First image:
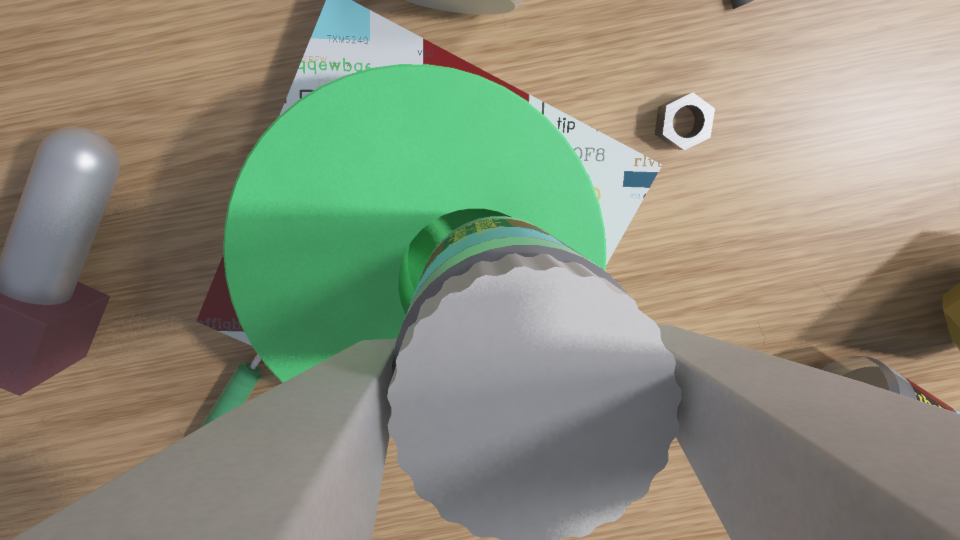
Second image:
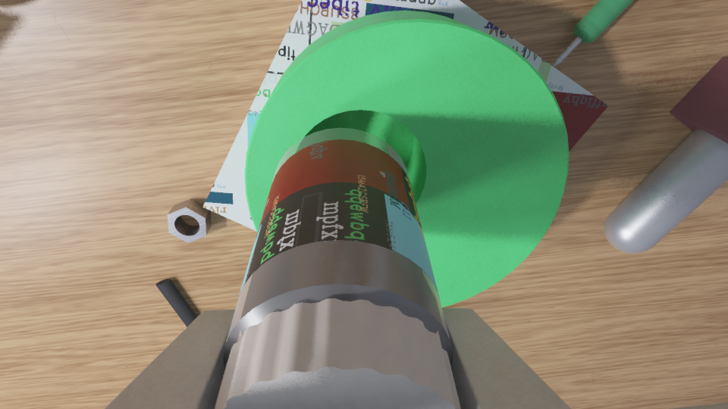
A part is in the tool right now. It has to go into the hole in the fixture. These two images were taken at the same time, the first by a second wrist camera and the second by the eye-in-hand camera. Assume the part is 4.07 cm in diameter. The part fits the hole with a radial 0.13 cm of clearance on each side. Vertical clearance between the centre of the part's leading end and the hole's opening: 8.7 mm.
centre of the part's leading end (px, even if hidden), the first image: (497, 292)
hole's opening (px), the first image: (475, 285)
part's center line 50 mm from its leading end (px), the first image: (515, 348)
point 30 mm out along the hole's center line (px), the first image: (478, 319)
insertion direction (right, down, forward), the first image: [-0.02, -0.24, 0.97]
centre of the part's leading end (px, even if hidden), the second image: (342, 187)
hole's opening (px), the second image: (359, 175)
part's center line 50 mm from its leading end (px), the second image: (340, 311)
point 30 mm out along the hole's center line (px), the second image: (363, 224)
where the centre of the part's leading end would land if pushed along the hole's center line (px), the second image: (342, 175)
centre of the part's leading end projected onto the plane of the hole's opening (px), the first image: (495, 283)
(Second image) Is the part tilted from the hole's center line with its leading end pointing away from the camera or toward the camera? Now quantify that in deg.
toward, 4°
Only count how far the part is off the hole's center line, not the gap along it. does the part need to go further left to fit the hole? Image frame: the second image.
no
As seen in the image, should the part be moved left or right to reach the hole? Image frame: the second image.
Right
